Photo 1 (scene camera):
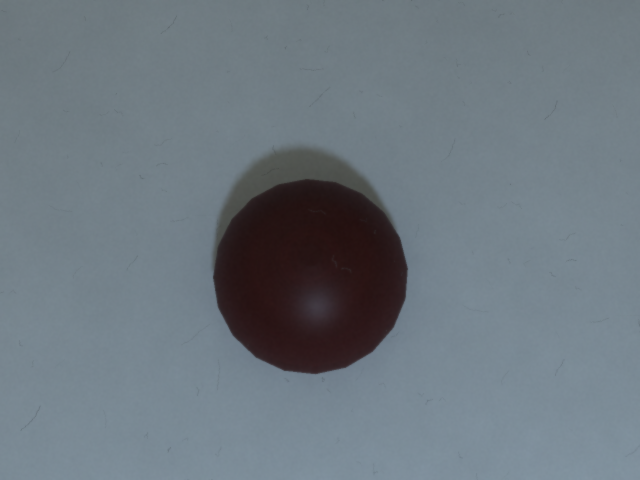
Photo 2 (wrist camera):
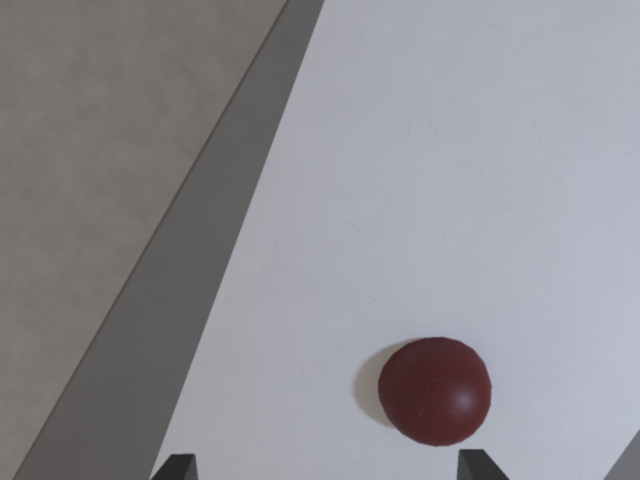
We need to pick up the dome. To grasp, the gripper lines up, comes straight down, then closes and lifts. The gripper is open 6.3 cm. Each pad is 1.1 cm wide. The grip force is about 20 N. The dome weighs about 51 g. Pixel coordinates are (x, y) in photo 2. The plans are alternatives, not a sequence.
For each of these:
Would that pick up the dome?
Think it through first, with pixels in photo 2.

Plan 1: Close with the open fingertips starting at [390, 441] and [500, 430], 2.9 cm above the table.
Way in: clear.
The fingers overlap it by 0.5 cm from their tips.
They meet a corner or a slope.
That's too steep for friction to hold.
Answer: No

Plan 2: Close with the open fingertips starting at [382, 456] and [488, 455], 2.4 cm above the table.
Way in: clear.
Between the pads: nothing. They close 0.1 cm to the side of it.
Answer: No
